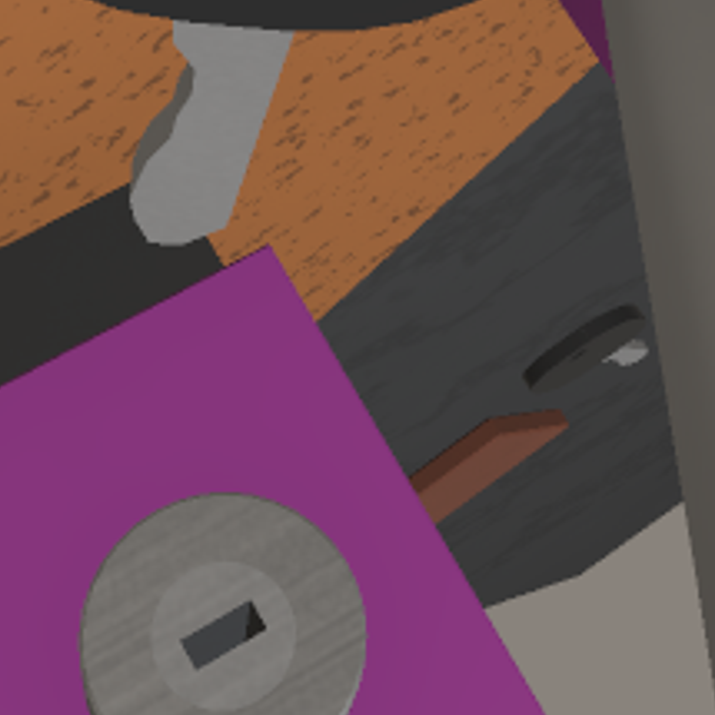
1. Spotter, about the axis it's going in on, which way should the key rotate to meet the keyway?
Counterclockwise

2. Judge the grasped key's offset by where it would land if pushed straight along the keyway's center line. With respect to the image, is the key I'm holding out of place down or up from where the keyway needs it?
up

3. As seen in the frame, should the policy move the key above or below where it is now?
Below

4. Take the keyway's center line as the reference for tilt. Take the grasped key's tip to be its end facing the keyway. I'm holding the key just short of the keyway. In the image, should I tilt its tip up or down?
Up

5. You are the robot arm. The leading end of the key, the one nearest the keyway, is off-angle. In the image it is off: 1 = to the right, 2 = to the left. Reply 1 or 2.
2

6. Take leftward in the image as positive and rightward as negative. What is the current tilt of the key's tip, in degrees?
6.9°

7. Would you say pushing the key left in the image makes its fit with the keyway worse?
Yes

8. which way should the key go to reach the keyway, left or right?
right
